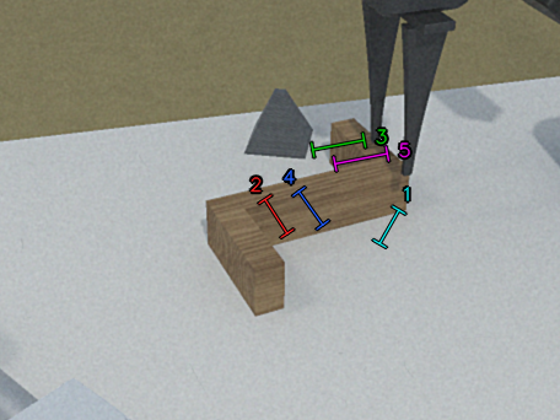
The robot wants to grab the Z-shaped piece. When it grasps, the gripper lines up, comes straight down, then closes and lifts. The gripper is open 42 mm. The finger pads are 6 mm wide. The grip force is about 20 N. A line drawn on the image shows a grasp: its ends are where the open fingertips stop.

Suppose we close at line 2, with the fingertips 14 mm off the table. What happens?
It's held firmly, and lifts cleanly.
